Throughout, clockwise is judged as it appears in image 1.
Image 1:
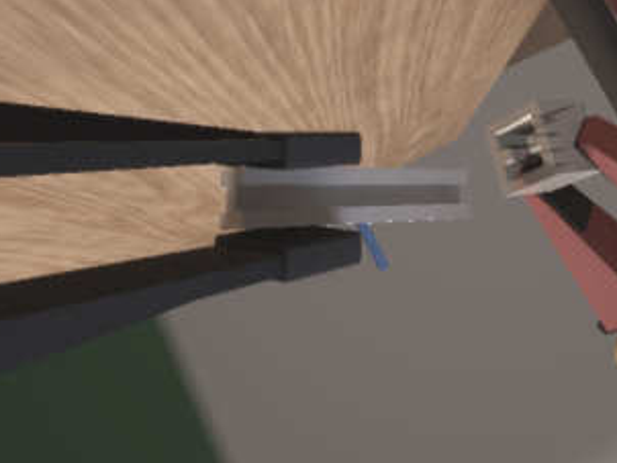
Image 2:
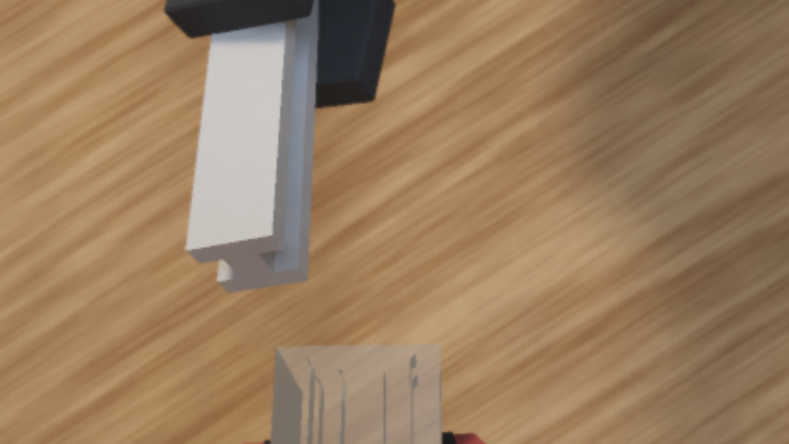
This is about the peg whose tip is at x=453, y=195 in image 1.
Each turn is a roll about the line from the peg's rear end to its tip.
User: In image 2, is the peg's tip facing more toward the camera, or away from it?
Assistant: Toward
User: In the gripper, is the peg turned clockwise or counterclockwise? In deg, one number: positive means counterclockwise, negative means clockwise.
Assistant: +9
